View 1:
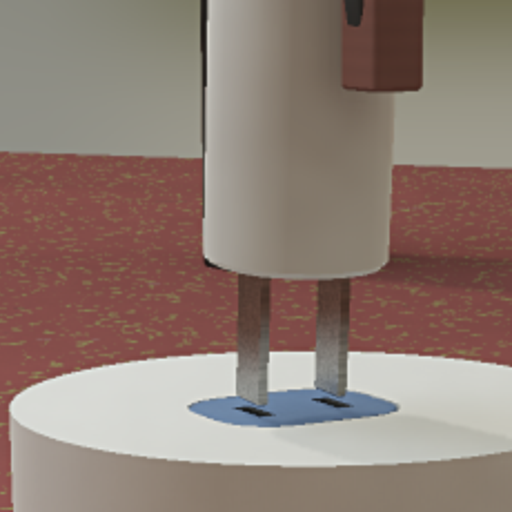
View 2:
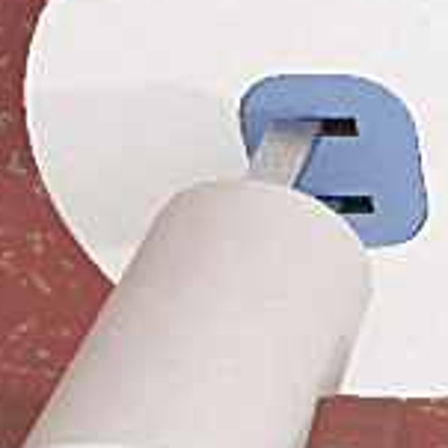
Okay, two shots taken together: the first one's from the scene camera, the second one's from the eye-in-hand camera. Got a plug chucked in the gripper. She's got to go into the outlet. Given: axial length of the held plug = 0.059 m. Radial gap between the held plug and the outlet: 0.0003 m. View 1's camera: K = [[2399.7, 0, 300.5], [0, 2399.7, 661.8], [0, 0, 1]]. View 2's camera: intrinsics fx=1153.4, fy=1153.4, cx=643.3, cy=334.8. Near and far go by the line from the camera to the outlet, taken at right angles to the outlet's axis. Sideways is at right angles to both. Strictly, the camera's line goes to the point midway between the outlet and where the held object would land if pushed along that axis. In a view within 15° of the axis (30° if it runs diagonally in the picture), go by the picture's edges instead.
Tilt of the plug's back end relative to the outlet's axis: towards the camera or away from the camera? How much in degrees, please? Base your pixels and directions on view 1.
towards, 3 degrees

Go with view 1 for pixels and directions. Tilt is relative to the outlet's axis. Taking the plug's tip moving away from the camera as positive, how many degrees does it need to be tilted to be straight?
-3°

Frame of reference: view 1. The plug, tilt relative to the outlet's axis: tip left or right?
left

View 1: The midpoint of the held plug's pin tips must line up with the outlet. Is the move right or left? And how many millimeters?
right, 0.4 mm

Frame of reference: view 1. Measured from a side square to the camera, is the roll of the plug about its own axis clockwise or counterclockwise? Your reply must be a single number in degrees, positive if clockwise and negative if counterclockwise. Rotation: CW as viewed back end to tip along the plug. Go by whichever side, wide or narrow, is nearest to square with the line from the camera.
-31
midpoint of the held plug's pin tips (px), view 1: (291, 397)
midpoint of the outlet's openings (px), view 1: (293, 406)
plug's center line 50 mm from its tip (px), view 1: (302, 29)
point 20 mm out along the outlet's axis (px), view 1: (293, 264)
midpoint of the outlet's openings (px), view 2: (336, 166)
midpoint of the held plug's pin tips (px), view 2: (310, 163)
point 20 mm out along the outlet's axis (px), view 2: (305, 265)
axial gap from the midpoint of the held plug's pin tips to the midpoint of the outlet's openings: 2.0 mm
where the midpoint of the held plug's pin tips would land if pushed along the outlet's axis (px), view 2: (313, 154)
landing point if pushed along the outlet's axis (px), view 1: (291, 411)
